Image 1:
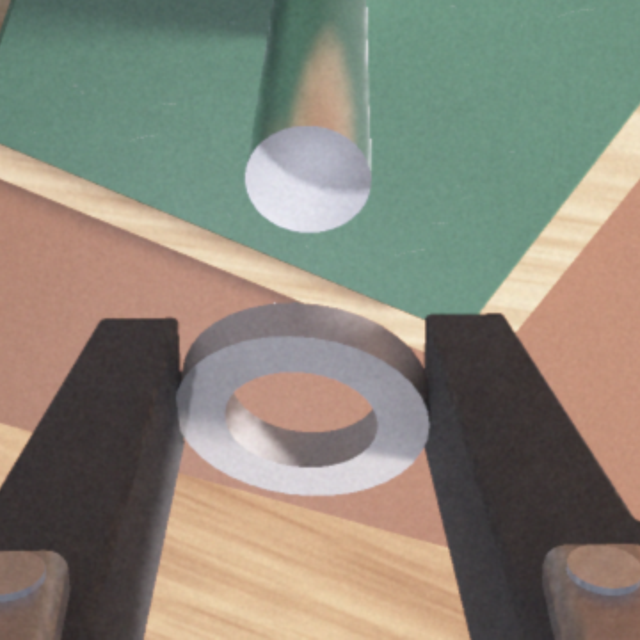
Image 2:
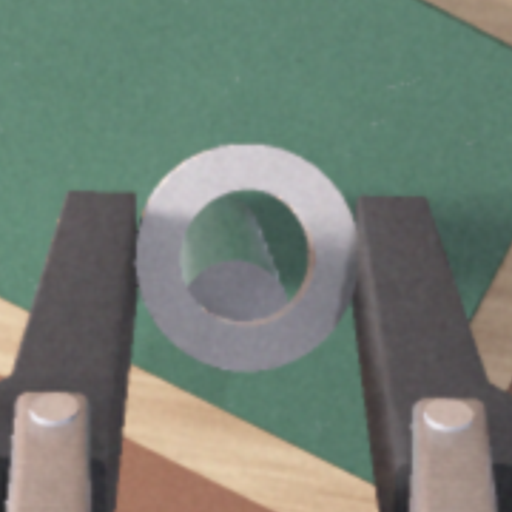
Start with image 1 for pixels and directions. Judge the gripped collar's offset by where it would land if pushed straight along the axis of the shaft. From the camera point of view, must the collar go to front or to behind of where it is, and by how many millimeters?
To front, 12.8 mm
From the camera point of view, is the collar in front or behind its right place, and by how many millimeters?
Behind, 12.8 mm
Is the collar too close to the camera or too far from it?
Too far
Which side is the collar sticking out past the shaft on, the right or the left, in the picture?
right
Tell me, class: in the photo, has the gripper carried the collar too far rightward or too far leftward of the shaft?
It has carried it too far rightward.
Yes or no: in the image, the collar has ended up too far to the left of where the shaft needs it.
No
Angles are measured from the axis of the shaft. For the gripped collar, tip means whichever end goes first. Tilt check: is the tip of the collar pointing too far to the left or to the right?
right
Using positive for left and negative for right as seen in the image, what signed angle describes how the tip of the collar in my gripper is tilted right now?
-2°
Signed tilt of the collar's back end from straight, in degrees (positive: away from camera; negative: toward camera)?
+8°
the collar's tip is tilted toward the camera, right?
yes
